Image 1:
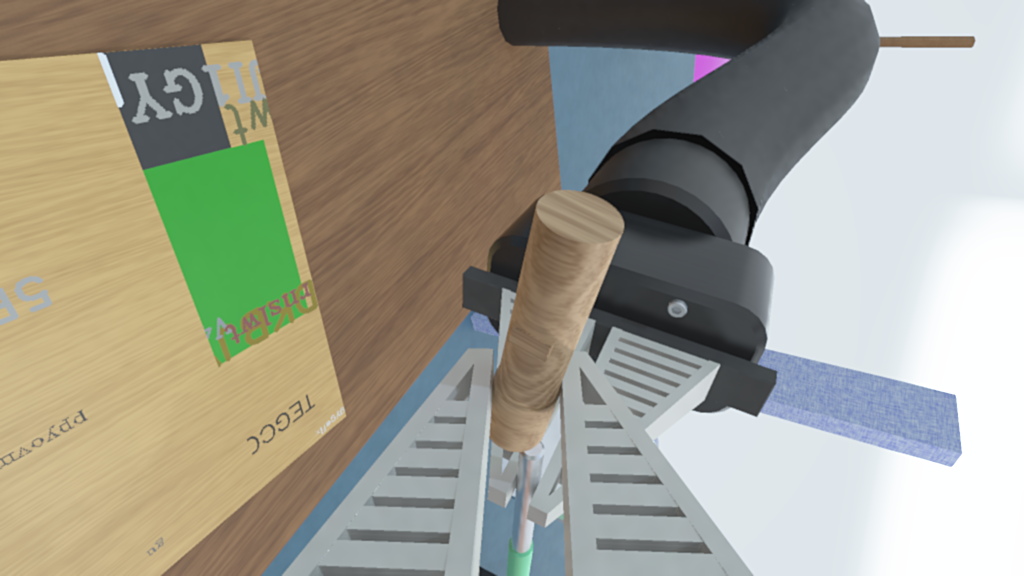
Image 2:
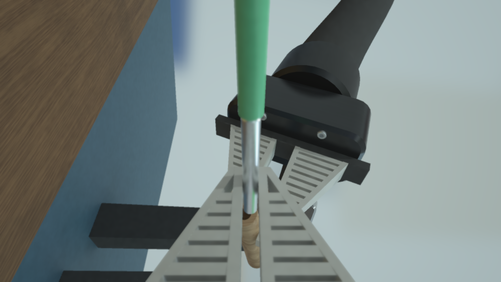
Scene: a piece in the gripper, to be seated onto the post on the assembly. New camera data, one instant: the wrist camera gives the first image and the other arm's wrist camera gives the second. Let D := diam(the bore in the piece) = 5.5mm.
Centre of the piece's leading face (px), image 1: (514, 424)
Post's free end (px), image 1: (532, 447)
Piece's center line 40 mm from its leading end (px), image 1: (569, 250)
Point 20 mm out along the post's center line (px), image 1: (539, 382)
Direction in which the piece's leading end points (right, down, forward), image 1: [-0.17, 0.72, 0.67]
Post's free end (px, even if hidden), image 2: (250, 208)
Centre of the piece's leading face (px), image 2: (244, 213)
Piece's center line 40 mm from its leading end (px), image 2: (255, 253)
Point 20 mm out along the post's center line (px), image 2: (250, 233)
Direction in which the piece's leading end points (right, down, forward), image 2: [-0.13, -0.72, -0.68]
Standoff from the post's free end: 12 mm
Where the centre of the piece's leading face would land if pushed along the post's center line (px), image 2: (244, 197)
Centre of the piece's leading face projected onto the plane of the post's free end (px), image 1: (511, 461)

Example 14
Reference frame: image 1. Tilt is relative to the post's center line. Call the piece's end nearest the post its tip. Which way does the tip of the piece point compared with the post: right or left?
Left

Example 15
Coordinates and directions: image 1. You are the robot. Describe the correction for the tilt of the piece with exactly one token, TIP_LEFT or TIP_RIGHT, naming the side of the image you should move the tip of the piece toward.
TIP_RIGHT

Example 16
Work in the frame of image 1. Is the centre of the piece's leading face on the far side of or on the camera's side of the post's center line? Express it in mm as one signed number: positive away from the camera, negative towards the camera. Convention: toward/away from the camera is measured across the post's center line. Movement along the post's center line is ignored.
-4

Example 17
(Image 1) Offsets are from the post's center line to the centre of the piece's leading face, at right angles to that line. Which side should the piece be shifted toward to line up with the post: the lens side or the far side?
the far side

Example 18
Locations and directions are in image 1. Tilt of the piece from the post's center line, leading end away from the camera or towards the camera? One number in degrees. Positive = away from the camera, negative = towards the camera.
+1

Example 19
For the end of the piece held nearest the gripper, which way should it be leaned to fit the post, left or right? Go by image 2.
left

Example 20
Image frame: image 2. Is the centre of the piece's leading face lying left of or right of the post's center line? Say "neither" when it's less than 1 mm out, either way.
Left
